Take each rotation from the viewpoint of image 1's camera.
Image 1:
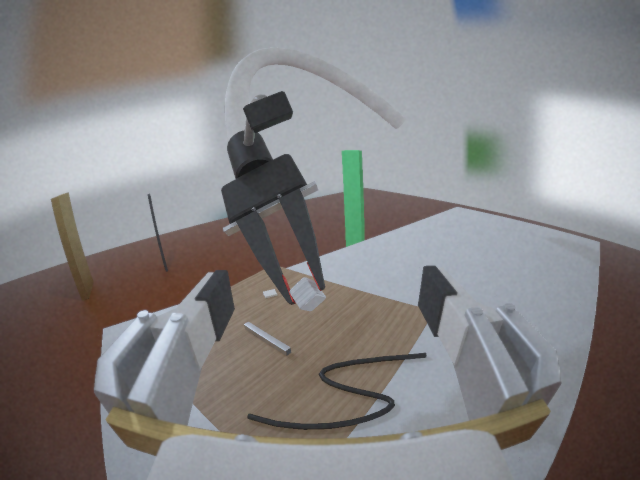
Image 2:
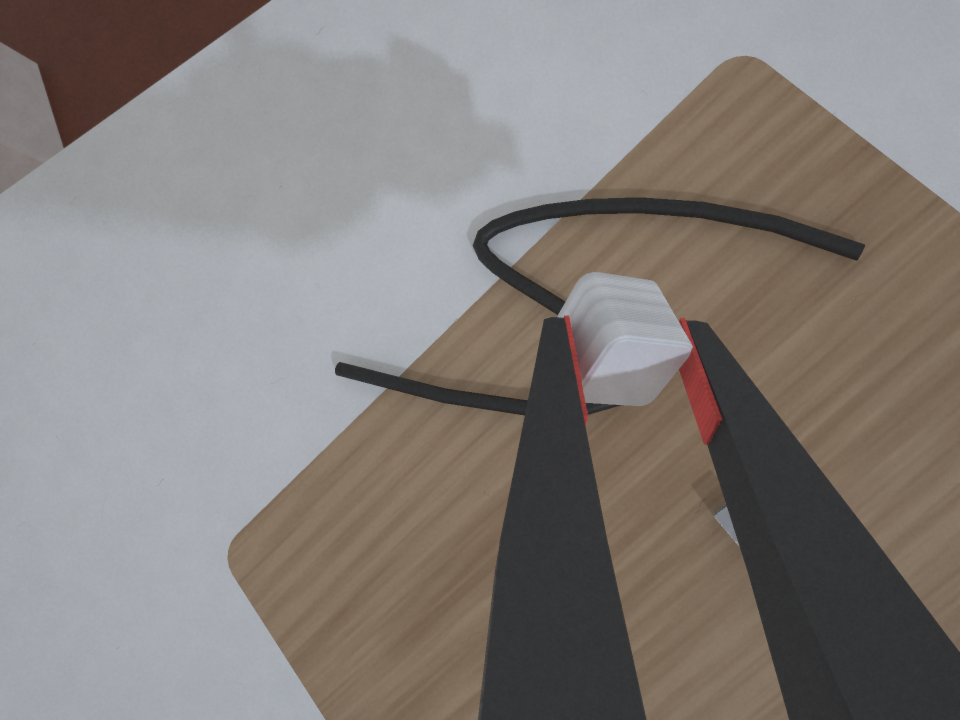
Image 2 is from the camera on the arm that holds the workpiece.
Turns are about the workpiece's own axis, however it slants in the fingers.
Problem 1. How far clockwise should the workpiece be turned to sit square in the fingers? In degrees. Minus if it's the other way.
16.4

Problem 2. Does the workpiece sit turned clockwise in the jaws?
No
